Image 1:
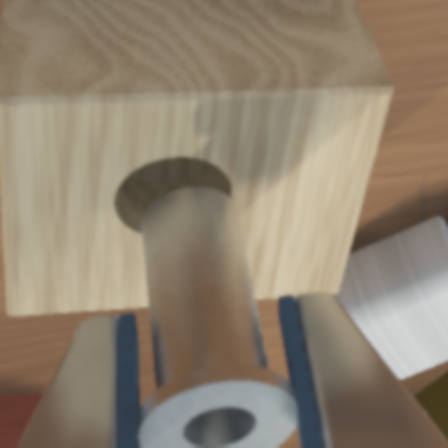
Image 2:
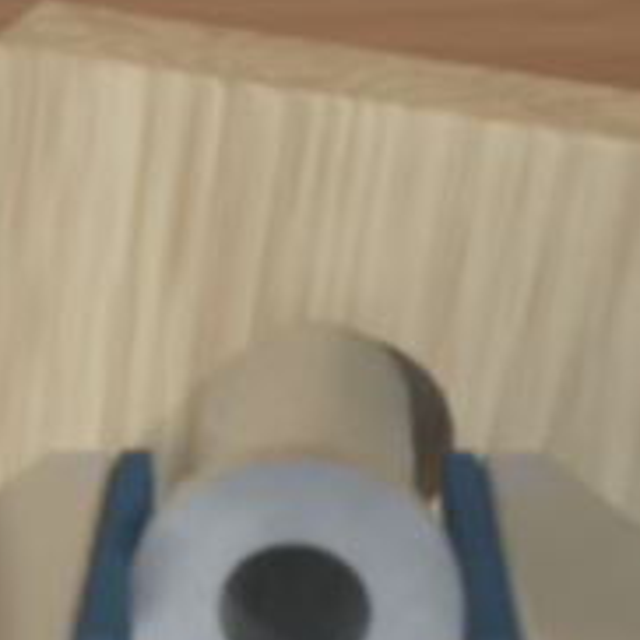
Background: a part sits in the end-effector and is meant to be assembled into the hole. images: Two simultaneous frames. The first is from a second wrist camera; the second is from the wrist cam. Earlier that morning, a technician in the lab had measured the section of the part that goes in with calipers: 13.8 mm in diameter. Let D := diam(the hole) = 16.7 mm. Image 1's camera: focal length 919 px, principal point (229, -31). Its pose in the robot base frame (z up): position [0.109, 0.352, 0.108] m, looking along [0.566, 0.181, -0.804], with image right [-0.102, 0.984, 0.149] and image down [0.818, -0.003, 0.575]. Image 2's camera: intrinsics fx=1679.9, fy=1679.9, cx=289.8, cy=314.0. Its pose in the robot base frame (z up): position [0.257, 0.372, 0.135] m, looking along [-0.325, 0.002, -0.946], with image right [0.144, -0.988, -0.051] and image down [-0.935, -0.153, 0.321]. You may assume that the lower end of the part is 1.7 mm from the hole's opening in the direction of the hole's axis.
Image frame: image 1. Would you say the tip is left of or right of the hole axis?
Right

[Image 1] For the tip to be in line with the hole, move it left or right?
Left

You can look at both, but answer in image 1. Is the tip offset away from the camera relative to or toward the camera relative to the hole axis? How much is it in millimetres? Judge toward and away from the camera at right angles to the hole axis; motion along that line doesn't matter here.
Away, 3.1 mm

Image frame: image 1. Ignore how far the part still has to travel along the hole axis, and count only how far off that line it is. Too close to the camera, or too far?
Too far.
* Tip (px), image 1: (190, 220)
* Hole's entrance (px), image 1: (173, 198)
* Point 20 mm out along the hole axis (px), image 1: (189, 325)
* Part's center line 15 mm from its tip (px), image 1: (203, 314)
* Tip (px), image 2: (314, 410)
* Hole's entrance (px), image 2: (341, 441)
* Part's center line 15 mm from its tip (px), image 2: (305, 498)
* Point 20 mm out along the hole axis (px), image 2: (334, 567)
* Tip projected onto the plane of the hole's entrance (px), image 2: (315, 401)
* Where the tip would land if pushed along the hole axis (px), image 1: (188, 211)

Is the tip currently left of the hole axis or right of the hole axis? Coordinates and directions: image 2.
Left
